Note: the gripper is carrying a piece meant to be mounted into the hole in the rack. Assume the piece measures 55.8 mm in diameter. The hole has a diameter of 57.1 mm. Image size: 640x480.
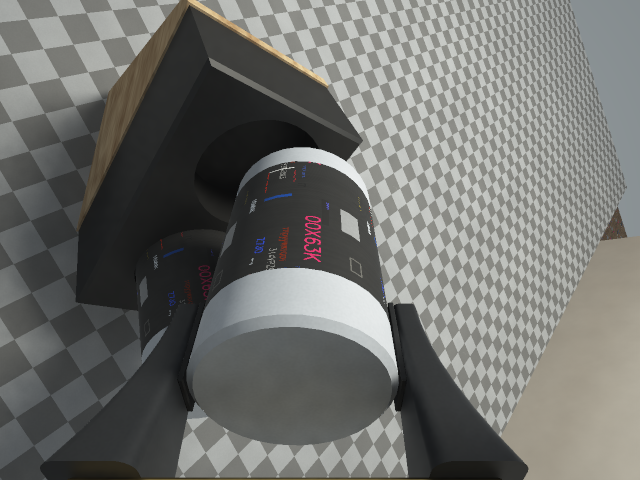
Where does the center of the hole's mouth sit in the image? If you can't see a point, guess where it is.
(260, 177)
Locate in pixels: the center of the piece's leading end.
(303, 205)
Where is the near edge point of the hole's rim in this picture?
(237, 126)
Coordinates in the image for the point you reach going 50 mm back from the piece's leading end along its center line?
(298, 286)
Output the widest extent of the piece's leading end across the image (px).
122 px
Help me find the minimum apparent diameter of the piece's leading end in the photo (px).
102 px
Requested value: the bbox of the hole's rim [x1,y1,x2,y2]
[194, 120, 322, 225]
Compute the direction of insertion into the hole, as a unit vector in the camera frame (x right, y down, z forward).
[-0.32, -0.70, 0.64]
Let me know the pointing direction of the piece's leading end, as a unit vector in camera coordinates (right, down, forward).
[0.00, -0.60, 0.80]
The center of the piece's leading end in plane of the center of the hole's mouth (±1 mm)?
No
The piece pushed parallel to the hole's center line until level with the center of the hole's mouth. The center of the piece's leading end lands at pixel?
(290, 178)
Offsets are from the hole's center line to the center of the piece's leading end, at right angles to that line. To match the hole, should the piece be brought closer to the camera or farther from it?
Closer
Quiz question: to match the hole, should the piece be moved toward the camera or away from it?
Toward it
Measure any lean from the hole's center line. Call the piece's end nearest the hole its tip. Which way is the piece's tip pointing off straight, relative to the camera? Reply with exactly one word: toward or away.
away
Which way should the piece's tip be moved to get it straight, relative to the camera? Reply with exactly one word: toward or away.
toward
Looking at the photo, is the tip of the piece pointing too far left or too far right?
It's pointing too far right.
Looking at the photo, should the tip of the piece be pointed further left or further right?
It should be pointed further left.
